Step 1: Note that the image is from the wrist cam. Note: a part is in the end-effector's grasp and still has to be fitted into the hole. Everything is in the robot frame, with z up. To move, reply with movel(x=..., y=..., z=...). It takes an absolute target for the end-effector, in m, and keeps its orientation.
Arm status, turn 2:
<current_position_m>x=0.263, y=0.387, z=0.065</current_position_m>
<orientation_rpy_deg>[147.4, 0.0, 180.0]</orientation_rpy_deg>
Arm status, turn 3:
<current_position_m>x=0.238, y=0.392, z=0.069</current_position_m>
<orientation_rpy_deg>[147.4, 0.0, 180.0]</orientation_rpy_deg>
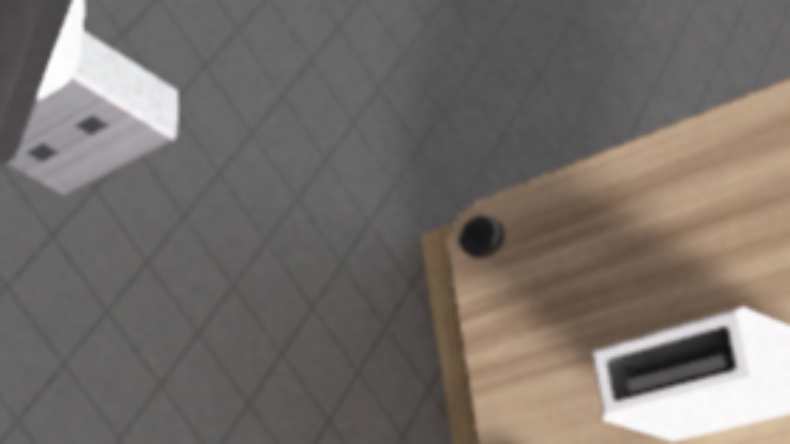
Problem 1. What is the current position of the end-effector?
x=0.238, y=0.392, z=0.069
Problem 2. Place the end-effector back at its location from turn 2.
movel(x=0.263, y=0.387, z=0.065)
